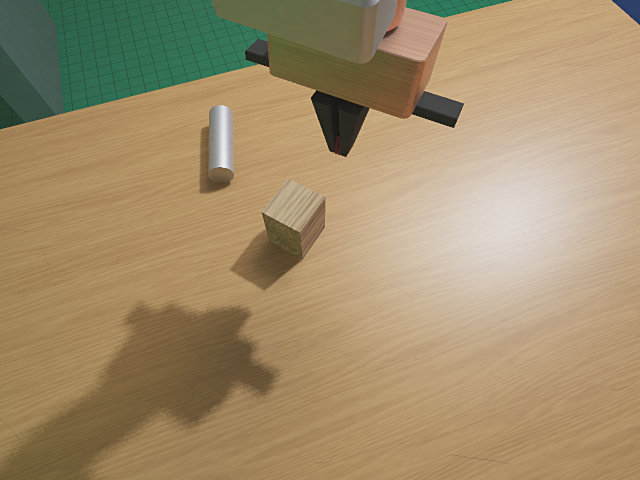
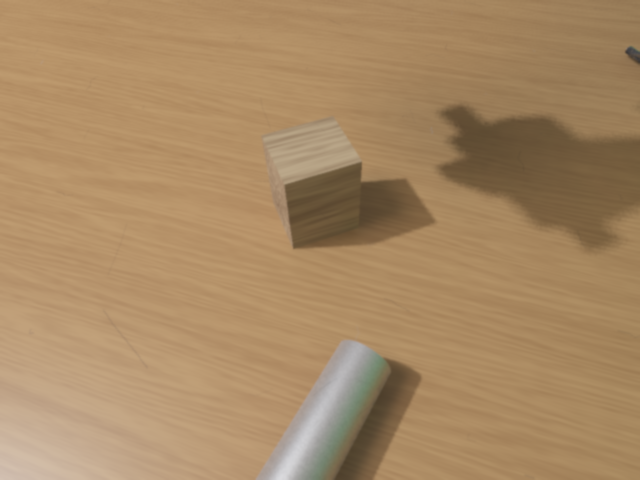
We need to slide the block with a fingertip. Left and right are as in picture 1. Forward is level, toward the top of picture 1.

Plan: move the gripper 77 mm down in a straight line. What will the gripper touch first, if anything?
Nothing
